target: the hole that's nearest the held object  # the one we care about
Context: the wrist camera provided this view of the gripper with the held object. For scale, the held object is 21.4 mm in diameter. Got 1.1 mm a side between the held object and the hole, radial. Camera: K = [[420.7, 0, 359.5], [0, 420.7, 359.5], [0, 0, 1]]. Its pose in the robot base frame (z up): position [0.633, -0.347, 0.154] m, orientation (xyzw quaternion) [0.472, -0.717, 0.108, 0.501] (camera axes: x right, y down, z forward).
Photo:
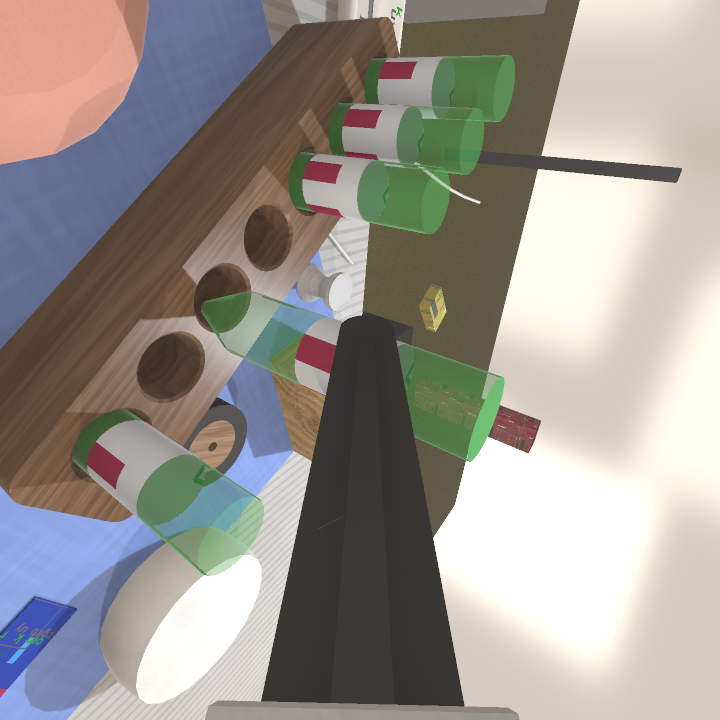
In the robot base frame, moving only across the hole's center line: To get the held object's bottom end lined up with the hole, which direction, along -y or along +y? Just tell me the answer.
-y
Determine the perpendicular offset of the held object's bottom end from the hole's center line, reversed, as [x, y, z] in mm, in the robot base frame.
[-0.2, -7.6, 0.0]
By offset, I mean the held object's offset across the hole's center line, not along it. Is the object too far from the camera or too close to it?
Too close to the camera, by 5.6 mm.
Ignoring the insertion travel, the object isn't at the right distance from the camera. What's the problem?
It's too close to the camera.
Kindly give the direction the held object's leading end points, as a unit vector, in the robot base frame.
[0.00, 0.00, -1.00]
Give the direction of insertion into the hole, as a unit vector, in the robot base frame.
[0.00, 0.00, -1.00]
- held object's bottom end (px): (207, 308)
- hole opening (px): (224, 298)
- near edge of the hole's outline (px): (198, 288)
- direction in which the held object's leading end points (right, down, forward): [-0.82, -0.32, 0.47]
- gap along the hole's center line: 0.1 mm
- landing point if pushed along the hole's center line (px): (207, 307)
